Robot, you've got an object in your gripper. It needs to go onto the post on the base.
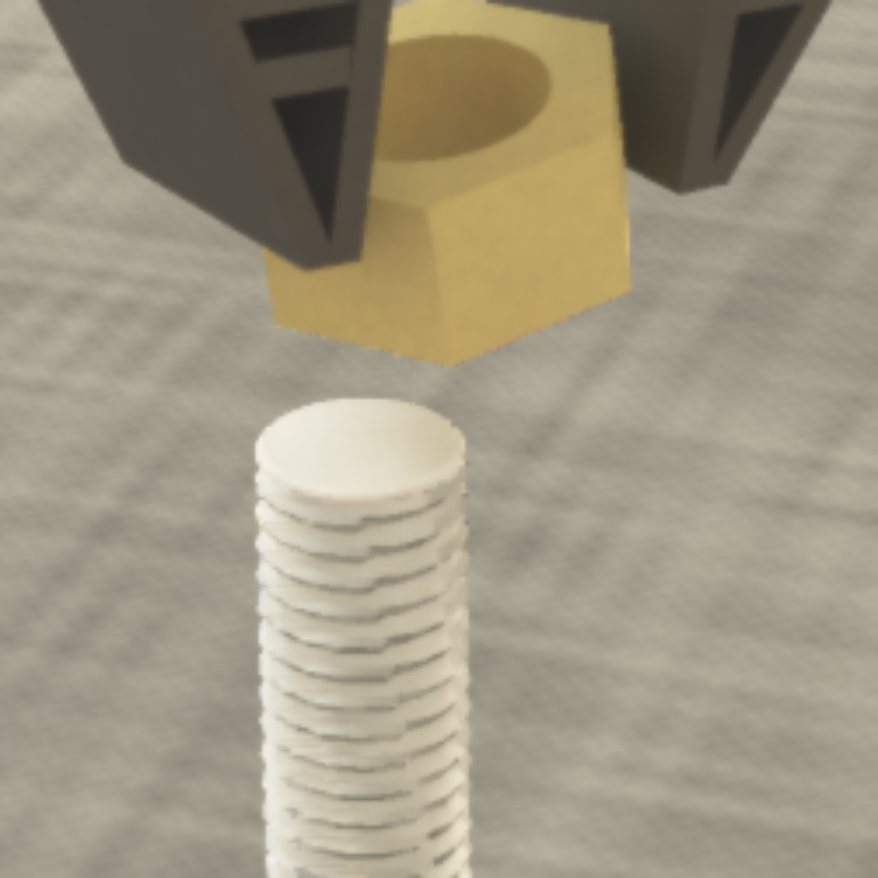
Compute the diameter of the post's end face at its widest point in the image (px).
209
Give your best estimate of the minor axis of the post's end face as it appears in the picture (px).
94
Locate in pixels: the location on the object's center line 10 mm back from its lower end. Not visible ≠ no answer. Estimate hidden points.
(431,99)
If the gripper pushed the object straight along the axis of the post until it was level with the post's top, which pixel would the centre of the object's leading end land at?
(455,409)
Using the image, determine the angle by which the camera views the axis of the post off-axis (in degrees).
63
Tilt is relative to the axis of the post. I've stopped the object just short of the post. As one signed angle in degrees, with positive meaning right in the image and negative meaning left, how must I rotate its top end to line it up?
7°
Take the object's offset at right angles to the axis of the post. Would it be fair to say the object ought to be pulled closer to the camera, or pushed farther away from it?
pulled
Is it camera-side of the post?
No.
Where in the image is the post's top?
(360,441)
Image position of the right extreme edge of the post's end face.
(465,440)
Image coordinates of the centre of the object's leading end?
(454,255)
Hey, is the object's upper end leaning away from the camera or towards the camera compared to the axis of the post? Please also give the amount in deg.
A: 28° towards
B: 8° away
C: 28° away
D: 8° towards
D
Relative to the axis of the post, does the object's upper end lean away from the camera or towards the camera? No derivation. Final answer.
Towards
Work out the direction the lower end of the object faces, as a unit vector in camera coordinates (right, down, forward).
[0.15, 0.80, 0.58]
